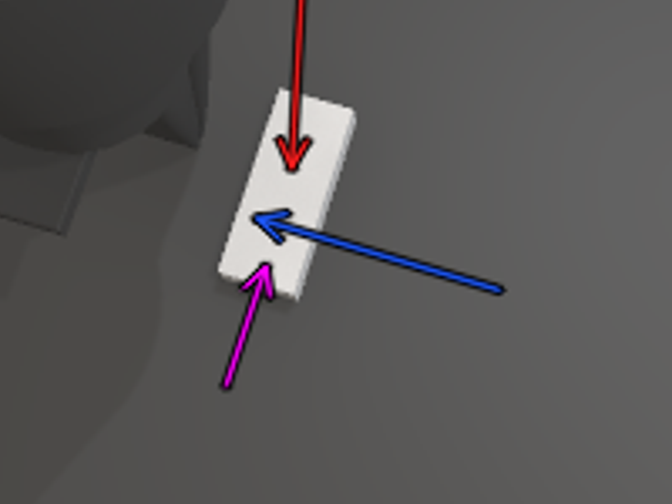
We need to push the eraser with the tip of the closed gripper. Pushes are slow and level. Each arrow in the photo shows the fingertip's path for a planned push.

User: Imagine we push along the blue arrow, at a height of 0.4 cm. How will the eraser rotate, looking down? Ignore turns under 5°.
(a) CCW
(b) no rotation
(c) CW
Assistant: c
